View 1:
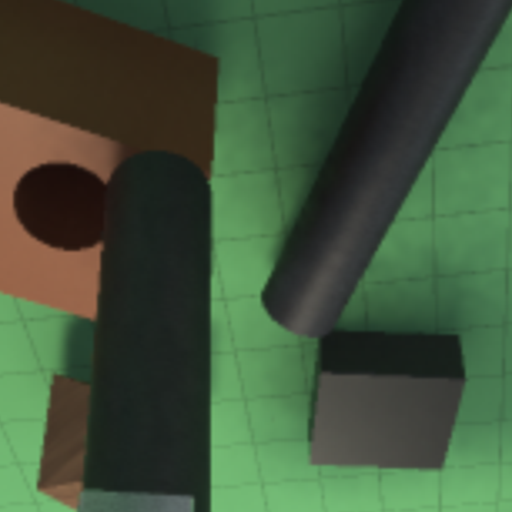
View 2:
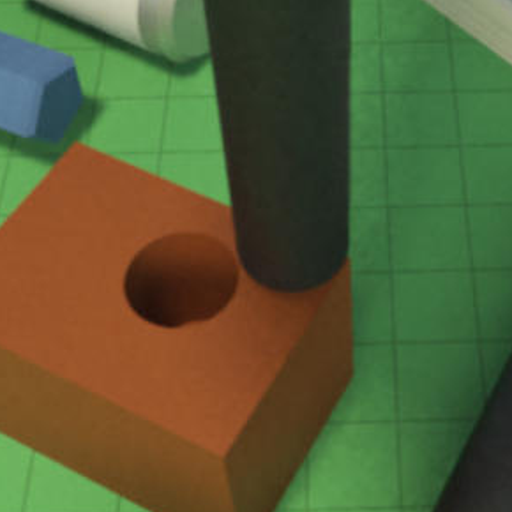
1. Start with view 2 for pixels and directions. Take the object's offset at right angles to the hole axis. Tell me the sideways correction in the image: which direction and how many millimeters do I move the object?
Left, 16 mm
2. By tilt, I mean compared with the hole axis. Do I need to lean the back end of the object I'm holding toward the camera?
No.
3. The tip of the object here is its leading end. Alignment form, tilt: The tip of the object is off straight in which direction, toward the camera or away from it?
The tip is off straight by 4° away from the camera.
